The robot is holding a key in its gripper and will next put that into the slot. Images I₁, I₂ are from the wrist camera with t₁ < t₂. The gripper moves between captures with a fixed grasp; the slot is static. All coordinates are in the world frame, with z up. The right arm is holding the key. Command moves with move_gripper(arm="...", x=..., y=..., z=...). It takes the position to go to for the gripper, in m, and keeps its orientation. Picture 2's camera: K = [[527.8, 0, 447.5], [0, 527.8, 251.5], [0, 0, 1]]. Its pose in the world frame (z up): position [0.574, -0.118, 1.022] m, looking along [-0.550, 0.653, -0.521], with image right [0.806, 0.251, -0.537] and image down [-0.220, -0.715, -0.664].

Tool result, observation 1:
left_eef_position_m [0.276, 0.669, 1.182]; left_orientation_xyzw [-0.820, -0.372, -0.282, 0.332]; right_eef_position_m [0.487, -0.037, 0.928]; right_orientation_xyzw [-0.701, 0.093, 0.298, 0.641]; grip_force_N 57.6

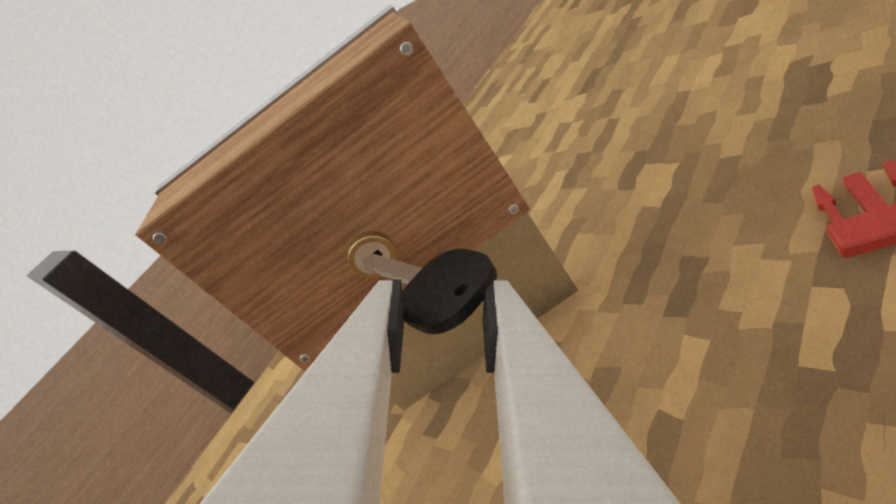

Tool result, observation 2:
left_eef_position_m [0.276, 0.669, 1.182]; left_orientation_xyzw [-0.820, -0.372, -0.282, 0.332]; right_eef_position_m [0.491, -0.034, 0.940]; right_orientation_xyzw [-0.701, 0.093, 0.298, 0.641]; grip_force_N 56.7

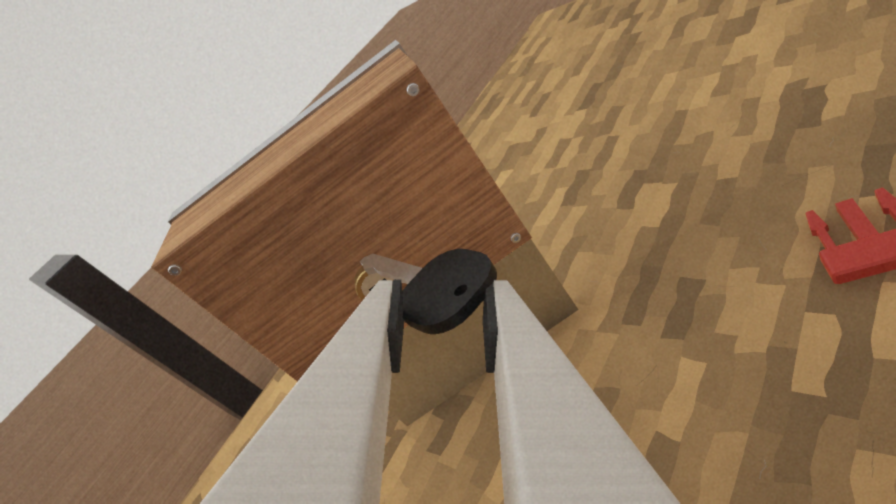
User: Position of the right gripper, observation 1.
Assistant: [0.487, -0.037, 0.928]
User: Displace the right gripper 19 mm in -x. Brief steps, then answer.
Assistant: Now at [0.491, -0.034, 0.940]
Move by [-0.019, 0.000, 0.000]
x: 0.491 - 0.019 = 0.472
y: -0.034 + 0.000 = -0.034
z: 0.940 + 0.000 = 0.940
Final answer: move_gripper(arm="right", x=0.472, y=-0.034, z=0.940)
